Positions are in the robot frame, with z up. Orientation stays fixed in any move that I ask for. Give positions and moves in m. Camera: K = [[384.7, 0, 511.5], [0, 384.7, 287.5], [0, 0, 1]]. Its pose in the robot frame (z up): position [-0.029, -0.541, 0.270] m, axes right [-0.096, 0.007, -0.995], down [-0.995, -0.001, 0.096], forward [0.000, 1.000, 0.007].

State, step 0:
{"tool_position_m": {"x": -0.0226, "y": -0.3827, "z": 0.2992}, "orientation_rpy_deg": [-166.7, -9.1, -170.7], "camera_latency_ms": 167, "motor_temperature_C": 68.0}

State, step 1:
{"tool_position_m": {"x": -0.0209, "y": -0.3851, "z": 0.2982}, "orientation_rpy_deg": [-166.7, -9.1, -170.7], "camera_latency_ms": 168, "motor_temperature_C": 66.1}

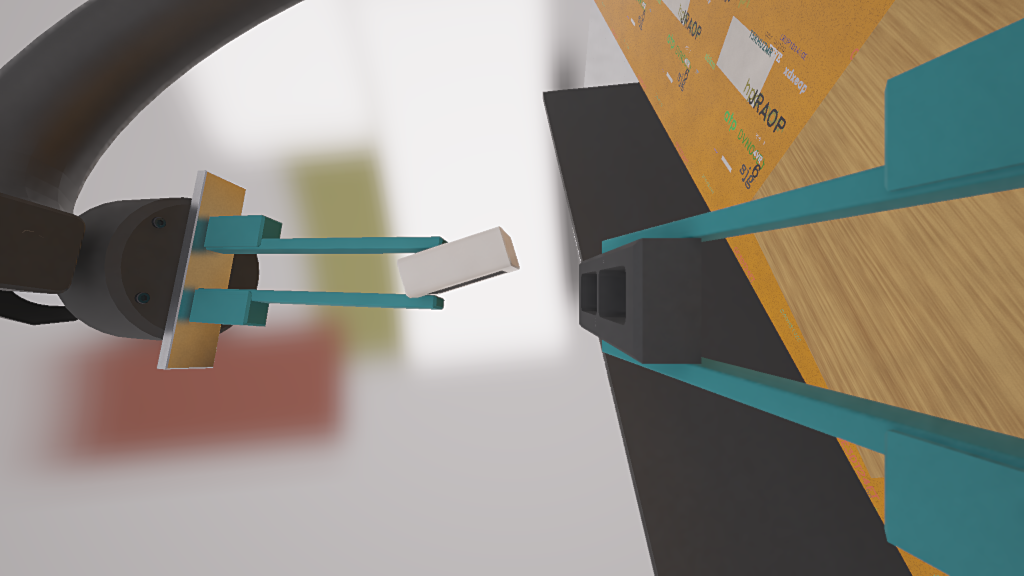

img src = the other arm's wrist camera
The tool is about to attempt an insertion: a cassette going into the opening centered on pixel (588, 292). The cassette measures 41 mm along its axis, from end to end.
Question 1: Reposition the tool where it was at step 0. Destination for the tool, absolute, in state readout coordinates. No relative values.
{"x": -0.0226, "y": -0.3827, "z": 0.2992}
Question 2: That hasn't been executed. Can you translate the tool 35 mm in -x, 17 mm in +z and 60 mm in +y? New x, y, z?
{"x": -0.0559, "y": -0.3251, "z": 0.3152}
